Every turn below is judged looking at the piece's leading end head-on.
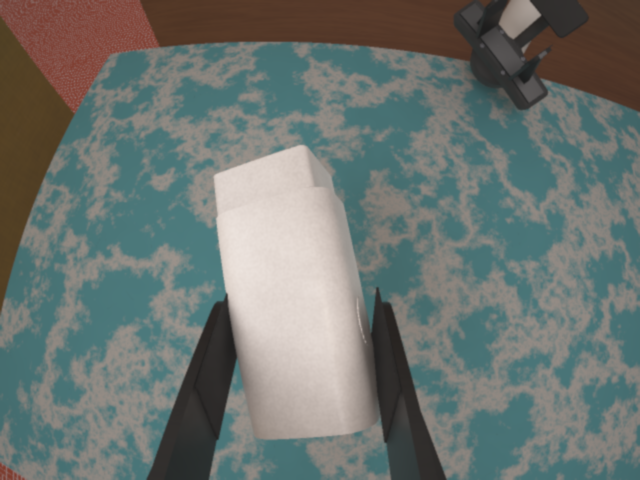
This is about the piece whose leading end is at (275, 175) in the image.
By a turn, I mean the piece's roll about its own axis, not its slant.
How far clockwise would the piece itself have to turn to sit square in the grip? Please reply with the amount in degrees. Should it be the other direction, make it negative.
-17
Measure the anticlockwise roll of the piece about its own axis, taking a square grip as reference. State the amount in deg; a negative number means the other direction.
-17
